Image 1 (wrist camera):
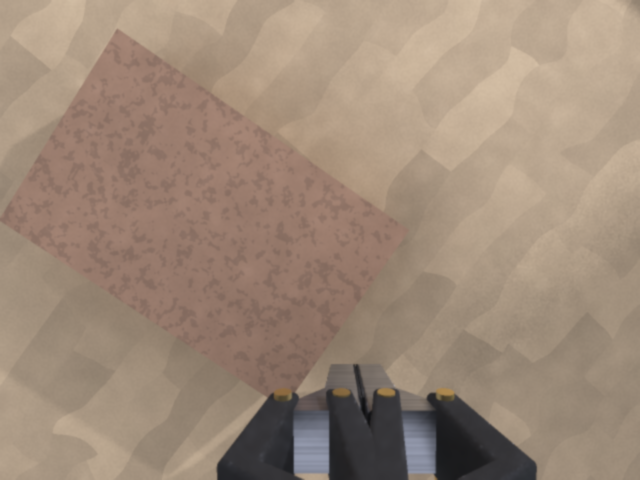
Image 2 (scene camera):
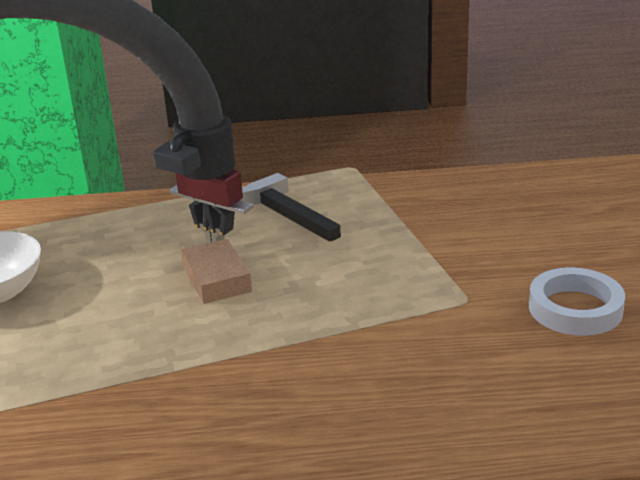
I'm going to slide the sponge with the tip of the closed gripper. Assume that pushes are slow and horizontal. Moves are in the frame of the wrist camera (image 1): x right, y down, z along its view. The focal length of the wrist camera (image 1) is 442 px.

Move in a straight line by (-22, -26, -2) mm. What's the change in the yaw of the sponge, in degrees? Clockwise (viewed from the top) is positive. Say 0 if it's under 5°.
0
